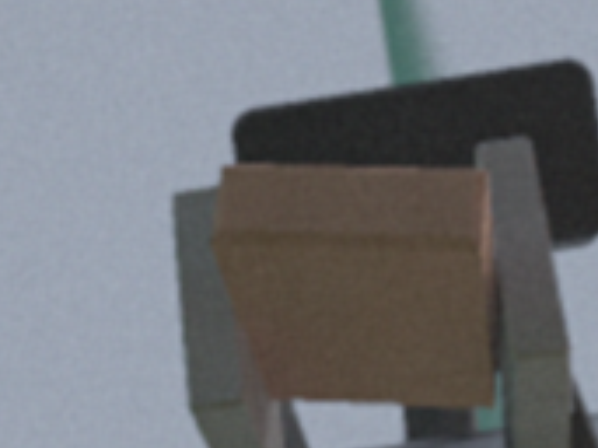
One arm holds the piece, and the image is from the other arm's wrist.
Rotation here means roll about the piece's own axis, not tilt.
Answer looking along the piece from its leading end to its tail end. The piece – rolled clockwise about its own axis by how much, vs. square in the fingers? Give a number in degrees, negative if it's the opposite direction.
12

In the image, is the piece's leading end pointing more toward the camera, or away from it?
Toward
